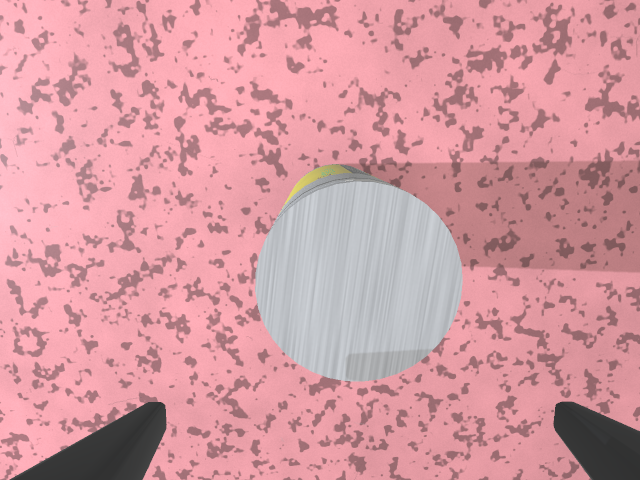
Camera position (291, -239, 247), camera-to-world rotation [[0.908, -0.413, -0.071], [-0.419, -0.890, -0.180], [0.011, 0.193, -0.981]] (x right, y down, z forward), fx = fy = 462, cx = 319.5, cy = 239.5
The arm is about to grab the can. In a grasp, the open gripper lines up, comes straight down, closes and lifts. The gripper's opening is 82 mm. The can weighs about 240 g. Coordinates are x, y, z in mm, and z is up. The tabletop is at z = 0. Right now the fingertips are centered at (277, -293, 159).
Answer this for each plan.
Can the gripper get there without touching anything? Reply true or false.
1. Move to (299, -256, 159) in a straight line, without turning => true
